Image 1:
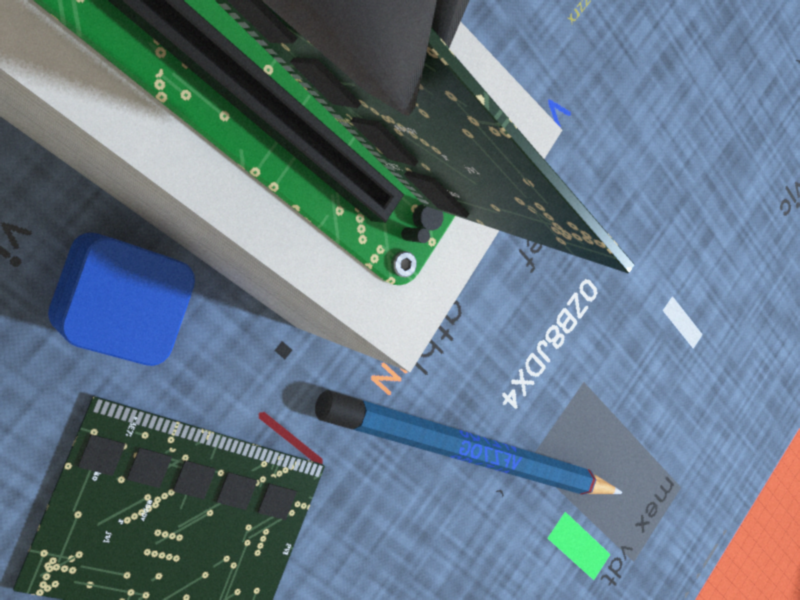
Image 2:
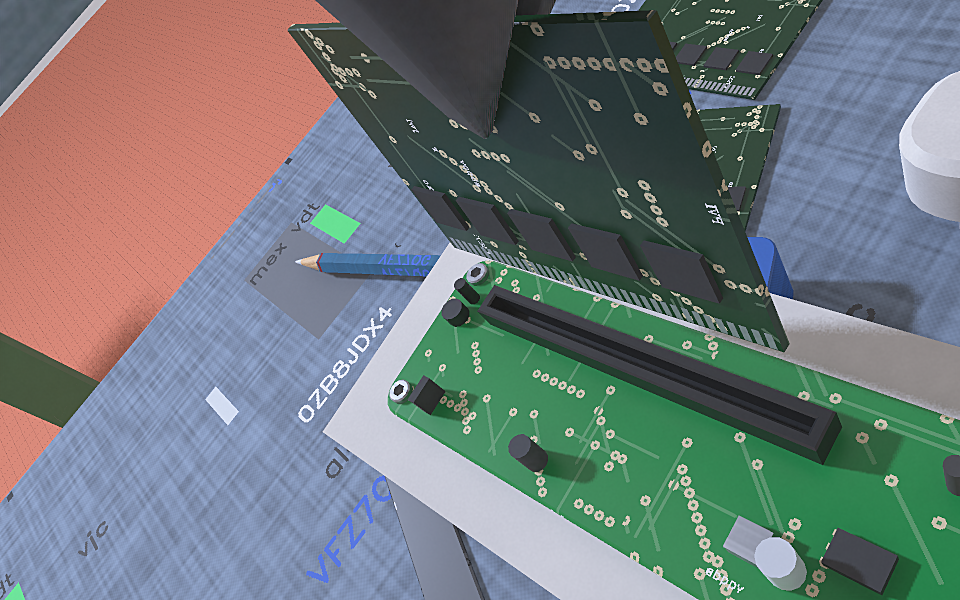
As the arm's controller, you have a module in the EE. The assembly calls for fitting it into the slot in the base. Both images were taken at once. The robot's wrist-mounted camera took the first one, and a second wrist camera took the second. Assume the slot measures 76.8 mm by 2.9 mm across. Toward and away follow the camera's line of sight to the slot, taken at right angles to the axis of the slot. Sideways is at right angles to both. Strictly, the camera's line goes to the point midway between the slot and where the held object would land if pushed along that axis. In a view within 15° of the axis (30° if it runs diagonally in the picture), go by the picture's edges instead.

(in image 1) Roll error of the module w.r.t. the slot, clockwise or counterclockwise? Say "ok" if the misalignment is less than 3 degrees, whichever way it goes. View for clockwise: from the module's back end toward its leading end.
ok
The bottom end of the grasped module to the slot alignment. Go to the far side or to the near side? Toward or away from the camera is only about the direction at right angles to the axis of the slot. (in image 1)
Far side
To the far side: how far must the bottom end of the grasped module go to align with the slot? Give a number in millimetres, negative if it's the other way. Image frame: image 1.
+2
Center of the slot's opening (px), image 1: (251, 83)
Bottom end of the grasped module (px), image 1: (287, 65)
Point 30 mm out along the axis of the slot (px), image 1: (312, 66)
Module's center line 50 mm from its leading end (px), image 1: (442, 78)
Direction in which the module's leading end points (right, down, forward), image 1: [-0.48, -0.26, 0.84]
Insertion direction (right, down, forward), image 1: [-0.49, -0.12, 0.86]
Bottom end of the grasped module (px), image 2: (588, 286)
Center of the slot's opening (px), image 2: (625, 352)
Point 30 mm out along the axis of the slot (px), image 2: (563, 273)
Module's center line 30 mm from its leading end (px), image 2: (510, 164)
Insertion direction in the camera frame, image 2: [0.49, 0.50, 0.71]
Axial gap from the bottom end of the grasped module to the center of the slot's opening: 25 mm
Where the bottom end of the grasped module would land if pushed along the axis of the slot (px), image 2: (637, 351)
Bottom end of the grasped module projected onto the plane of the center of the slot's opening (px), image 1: (238, 79)
